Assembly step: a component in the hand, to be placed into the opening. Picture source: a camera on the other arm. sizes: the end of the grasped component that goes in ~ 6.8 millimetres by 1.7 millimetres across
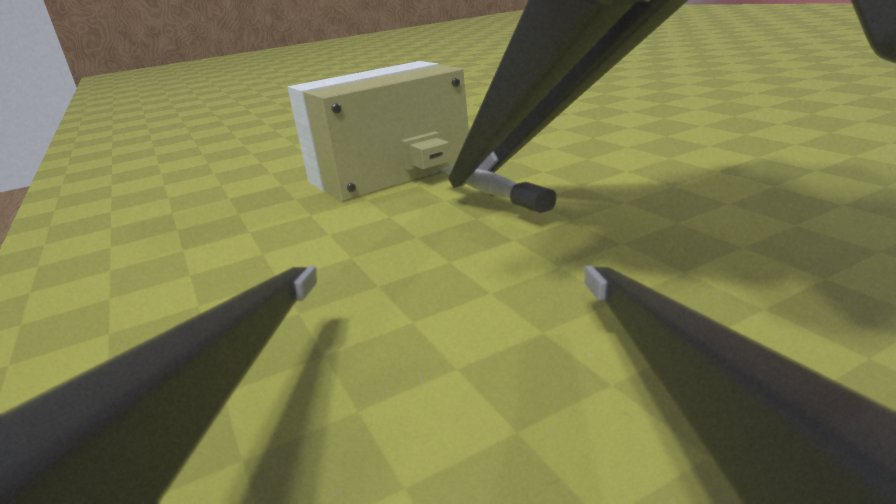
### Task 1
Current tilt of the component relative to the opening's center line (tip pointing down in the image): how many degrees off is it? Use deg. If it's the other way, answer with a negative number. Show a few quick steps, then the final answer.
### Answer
Tip at x=446, y=168
50 mm back along its center line: x=523, y=193
If it were straight, that would be at x=516, y=196
The difference has a component of 5.0 px up in the image
At about 2.68 px/mm, that's 5.0 / 2.68 = 1.9 mm
Its tail end leans asin(1.9 / 50) = 2° that way, so its tip points down in the image
Answer: 2
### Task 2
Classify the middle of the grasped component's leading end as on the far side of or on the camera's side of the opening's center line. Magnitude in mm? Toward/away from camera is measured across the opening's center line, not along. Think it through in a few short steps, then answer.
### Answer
Tip at x=446, y=168, opening at x=436, y=155
Gap along the axis ≈ 8.7 mm
Pushed straight in, it lands at x=436, y=164
Its miss has a component of 3.0 px away from the camera
Scale that way ≈ 1.85 px/mm
Offset = 3.0 / 1.85 = 1.6 mm
Answer: Far side, 1.6 mm
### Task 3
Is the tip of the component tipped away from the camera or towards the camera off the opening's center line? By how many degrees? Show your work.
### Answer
Tip at x=446, y=168
50 mm back along its center line: x=523, y=193
If it were straight, that would be at x=516, y=196
The difference has a component of 5.8 px away from the camera
At about 1.98 px/mm, that's 5.8 / 1.98 = 2.9 mm
Its tail end leans asin(2.9 / 50) = 3° that way, so its tip points towards the camera
Answer: Towards, 3°
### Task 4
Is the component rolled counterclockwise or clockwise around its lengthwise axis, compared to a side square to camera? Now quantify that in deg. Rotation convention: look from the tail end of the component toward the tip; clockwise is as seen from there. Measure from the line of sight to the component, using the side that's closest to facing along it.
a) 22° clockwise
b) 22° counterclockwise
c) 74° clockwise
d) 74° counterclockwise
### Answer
b
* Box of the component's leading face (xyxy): [440, 165, 452, 171]
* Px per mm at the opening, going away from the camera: 1.9
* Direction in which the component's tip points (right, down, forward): [-0.59, -0.30, 0.75]
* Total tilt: 4°
